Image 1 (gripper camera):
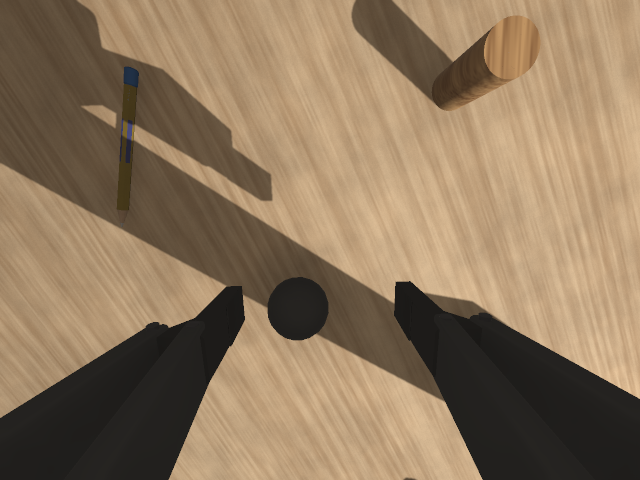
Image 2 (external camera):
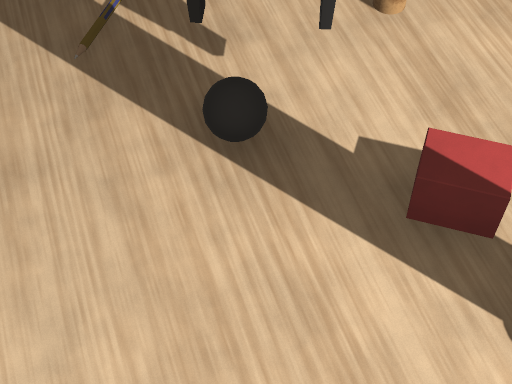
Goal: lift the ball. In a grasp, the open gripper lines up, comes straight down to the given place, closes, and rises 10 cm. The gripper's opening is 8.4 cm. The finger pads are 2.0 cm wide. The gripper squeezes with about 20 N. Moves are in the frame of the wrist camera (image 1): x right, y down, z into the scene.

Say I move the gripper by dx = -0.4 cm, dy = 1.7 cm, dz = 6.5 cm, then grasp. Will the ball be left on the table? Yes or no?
No

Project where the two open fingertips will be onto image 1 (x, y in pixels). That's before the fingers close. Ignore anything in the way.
(262, 304) and (366, 301)
